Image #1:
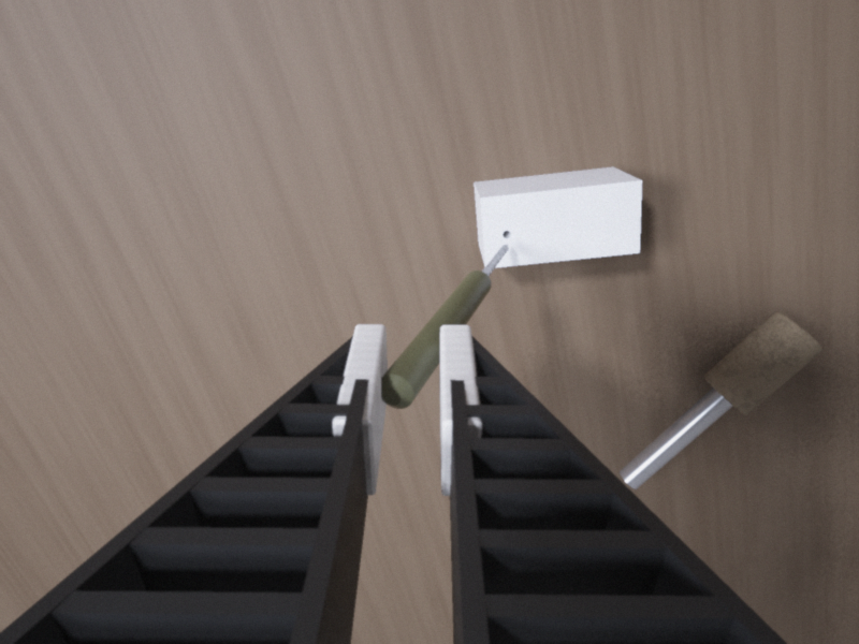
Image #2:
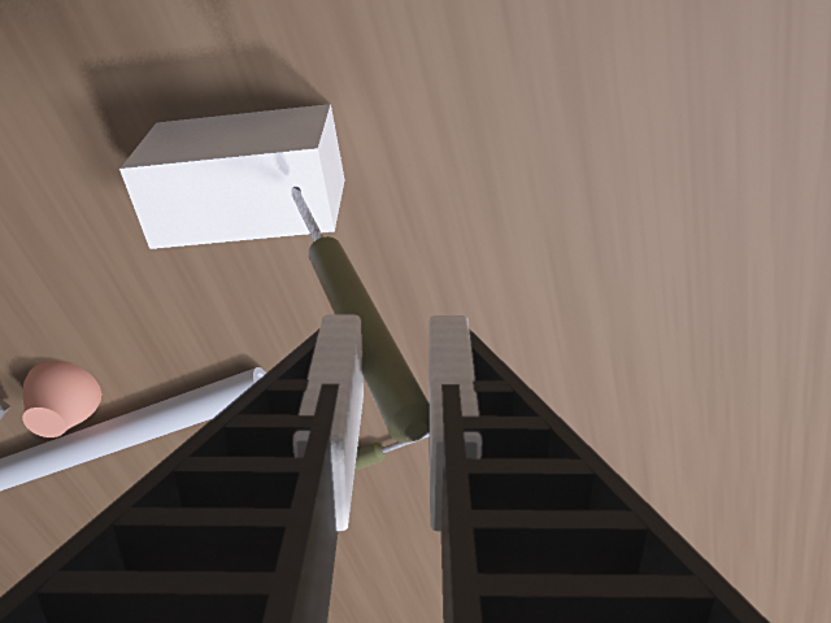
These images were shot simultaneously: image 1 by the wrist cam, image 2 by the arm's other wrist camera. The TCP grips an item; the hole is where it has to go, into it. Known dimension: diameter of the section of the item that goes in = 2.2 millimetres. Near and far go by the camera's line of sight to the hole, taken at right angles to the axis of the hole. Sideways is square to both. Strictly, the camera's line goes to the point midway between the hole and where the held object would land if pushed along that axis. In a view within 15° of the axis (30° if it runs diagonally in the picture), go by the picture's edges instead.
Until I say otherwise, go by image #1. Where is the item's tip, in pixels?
(507, 244)
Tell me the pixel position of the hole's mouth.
(506, 234)
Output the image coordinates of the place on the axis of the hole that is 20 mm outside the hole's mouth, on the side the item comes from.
(515, 252)
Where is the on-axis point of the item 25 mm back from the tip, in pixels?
(485, 273)
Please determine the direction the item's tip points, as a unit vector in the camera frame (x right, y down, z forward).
[0.34, -0.41, 0.85]
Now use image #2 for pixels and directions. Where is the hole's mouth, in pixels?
(296, 191)
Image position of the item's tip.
(293, 189)
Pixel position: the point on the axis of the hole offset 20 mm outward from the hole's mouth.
(282, 233)
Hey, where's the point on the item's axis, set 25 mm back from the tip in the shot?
(317, 235)
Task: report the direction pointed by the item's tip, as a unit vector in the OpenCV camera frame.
[-0.33, -0.51, 0.79]
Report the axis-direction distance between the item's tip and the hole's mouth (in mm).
3
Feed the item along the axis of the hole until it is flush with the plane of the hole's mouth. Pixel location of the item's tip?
(295, 182)
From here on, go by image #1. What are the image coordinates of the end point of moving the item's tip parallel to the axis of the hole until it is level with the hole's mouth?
(506, 241)
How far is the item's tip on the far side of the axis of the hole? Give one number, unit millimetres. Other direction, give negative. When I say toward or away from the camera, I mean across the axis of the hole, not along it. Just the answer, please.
2
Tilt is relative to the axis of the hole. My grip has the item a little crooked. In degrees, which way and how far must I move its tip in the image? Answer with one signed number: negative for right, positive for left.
19°
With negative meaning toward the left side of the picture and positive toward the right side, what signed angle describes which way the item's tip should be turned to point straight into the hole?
-19°
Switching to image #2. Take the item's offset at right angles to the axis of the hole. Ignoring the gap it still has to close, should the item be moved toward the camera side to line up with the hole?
No
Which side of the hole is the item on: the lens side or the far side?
the lens side
